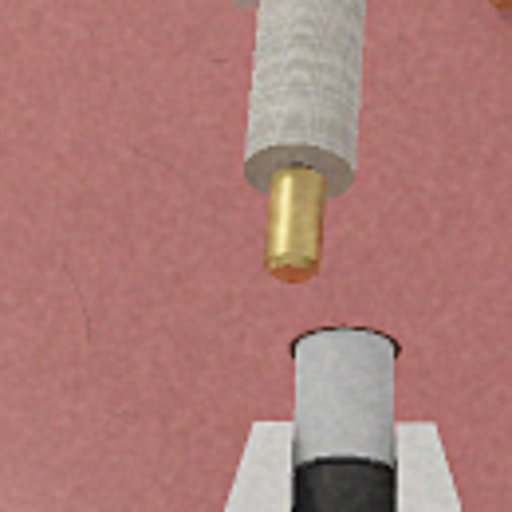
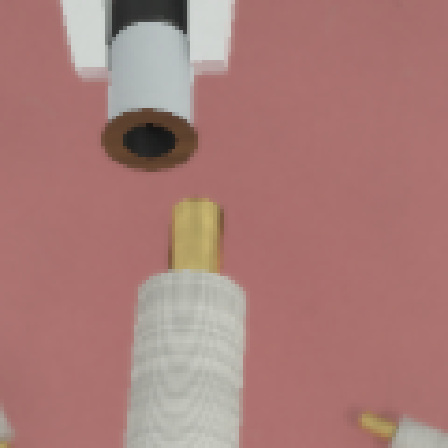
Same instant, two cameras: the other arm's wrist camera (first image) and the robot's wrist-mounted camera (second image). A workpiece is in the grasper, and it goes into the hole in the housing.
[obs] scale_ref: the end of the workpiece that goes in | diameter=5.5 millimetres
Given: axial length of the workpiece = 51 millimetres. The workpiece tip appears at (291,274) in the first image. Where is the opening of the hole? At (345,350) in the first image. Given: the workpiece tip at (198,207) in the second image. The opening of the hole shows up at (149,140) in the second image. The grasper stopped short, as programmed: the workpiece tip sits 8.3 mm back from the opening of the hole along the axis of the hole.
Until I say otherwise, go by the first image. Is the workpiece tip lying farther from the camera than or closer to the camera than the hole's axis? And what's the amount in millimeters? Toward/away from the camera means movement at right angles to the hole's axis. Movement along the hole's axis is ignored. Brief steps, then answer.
The first image: tip at (291,274), hole at (345,350)
The second image: tip at (198,207), hole at (149,140)
Let g be the gap along the axis, d the offset away from the first image's camera, and s the offset to the right in the first image
s ≈ -5.2 mm
In the first image it looks 7.2 mm out along the axis: 0.91 g - 0.41 d - 0.01 s = 7.2
In the second image it looks 6.6 mm out along the axis: 0.79 g + 0.6 d + 0.1 s = 6.6
Solving: g = 8.3 mm, d = 1.0 mm
Answer: 1.0 mm farther

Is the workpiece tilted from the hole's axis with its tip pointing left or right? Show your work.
Tip at (291,274)
20 mm back along its center line: (305,96)
If it were straight, that would be at (295,96)
The difference has a component of 10.0 px right
At about 9.94 px/mm, that's 10.0 / 9.94 = 1.0 mm
Its back end leans asin(1.0 / 20) = 3° that way, so its tip points left
Answer: Left
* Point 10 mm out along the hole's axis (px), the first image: (345,254)
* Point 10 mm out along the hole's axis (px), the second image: (147,219)
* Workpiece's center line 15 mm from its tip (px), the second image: (189,333)
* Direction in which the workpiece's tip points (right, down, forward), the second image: [0.06, -0.92, 0.39]
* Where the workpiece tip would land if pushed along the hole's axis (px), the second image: (199,142)
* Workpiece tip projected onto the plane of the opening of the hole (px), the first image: (289,353)

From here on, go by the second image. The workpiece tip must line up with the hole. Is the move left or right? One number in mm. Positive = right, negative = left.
-5.3
